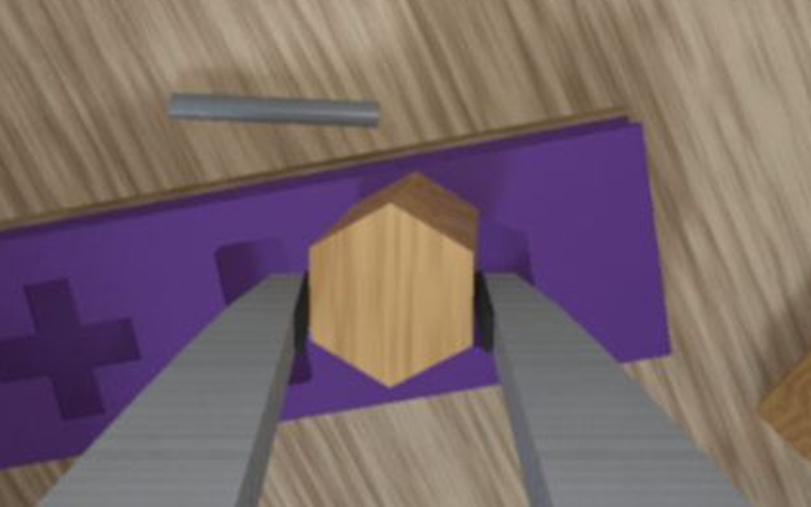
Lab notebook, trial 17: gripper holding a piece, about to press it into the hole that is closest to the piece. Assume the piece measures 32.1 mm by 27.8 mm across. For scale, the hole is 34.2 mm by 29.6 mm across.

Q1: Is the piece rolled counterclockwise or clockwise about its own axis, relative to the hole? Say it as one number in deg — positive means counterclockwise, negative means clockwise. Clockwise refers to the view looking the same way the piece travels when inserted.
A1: -10.7
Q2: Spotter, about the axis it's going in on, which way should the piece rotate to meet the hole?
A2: Counterclockwise
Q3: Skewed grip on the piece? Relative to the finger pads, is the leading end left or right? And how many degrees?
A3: Right, 6.5 deg
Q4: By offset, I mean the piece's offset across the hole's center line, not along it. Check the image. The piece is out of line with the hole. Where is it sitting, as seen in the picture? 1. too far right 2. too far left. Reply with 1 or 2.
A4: 2
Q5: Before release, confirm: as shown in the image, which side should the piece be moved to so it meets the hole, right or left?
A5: Right
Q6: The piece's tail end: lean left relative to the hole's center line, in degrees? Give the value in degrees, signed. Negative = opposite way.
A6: +5.3
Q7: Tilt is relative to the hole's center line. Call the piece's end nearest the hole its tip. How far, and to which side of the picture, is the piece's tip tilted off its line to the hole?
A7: 5.3° to the right
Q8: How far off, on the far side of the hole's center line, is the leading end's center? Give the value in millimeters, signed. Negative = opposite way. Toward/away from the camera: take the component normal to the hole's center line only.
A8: -12
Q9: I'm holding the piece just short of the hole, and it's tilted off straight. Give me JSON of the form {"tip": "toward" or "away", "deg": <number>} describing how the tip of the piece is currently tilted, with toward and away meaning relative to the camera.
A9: {"tip": "away", "deg": 5.5}
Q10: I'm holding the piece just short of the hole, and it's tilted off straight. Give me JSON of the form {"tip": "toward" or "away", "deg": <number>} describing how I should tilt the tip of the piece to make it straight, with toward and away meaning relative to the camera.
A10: {"tip": "toward", "deg": 5.5}
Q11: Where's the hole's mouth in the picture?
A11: (467, 279)
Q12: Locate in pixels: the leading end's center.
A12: (414, 243)
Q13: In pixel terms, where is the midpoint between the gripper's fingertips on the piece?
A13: (393, 288)
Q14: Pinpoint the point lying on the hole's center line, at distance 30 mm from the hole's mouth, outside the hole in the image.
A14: (478, 327)
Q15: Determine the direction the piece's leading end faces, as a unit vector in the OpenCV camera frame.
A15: [0.11, -0.14, 0.98]
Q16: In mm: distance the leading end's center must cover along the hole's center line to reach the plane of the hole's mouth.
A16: 5 mm
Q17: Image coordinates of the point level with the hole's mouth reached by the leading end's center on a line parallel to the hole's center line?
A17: (414, 237)
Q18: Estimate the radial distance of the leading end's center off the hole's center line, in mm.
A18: 16 mm
